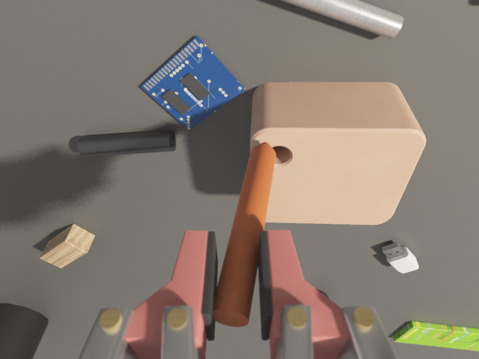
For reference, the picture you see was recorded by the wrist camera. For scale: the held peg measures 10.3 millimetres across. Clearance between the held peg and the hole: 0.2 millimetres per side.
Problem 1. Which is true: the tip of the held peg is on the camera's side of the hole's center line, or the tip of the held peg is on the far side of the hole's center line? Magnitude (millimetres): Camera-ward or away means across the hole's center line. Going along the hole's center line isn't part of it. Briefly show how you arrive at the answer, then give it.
Tip at (265,145), hole at (278,156)
Gap along the axis ≈ 3.5 mm
Pushed straight in, it lands at (265,139)
Its miss has a component of 17.0 px towards the camera
Scale that way ≈ 1.79 px/mm
Offset = 17.0 / 1.79 = 9.5 mm
Answer: 9.5 mm to the camera's side
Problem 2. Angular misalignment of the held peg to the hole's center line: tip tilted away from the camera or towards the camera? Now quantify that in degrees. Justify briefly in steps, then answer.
If it were straight, the held peg would be seen about 39° from end-on
It's seen about 39° from end-on
Its back end leans 39 - 39 = 0°
Answer: 0°
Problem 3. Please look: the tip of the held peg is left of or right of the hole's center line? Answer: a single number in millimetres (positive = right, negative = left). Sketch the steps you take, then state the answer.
Tip at (265,145), hole at (278,156)
Gap along the axis ≈ 3.5 mm
Pushed straight in, it lands at (265,139)
Its miss has a component of 13.0 px left
Scale that way ≈ 2.32 px/mm
Offset = 13.0 / 2.32 = 5.6 mm
Answer: -5.6
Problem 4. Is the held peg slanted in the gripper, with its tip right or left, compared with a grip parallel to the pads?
right
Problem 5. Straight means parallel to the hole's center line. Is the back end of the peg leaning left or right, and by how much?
Left, 7°
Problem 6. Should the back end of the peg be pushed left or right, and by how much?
Right, 7°
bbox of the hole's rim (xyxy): [266, 147, 290, 165]
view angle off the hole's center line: 41°
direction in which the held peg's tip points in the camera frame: [0.18, -0.69, 0.70]
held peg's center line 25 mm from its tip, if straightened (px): (265,188)
